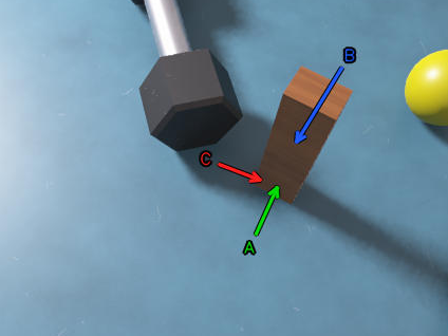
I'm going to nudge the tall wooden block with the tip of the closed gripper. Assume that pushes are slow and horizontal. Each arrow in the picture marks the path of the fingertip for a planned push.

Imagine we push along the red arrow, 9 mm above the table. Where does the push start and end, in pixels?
From (219, 164) to (260, 180)

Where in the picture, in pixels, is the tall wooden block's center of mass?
(295, 145)

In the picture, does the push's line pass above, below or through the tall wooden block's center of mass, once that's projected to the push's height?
Below it

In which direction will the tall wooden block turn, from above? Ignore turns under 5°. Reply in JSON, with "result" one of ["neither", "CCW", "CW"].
{"result": "CCW"}
